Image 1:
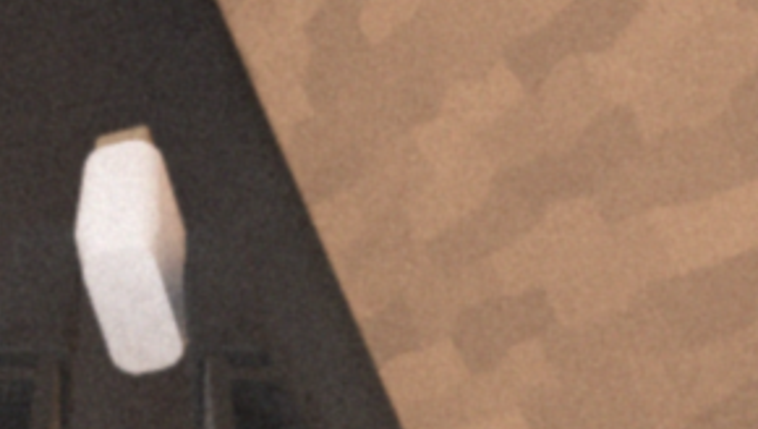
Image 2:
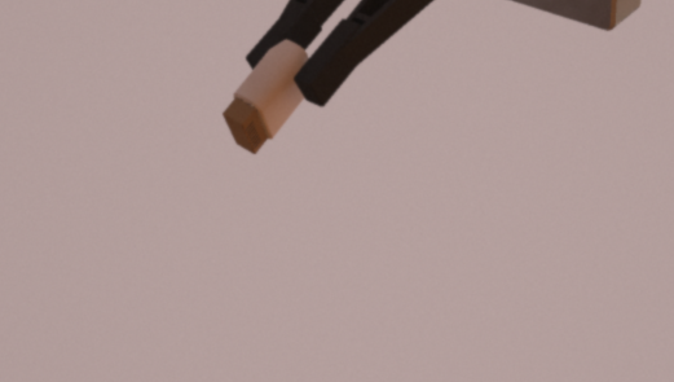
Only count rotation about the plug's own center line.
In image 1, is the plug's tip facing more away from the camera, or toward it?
Away
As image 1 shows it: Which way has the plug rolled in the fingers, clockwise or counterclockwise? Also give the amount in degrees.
Counterclockwise, 16°
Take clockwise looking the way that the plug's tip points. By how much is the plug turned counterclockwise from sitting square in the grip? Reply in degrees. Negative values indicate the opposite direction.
+16
